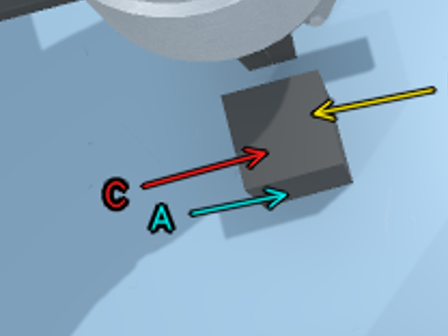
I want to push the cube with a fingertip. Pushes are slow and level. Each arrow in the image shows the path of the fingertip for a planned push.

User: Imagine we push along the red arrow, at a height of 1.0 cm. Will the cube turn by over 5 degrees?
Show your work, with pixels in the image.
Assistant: The push goes from (143, 186) to (264, 153).
In the image, it goes mostly right.
The center of mass is at (289, 141). Projected to the push's height, it's at (292, 145).
The push's line passes through the center of mass.
Pushing right, through the center of mass, slides it with almost no turn.
Answer: No.
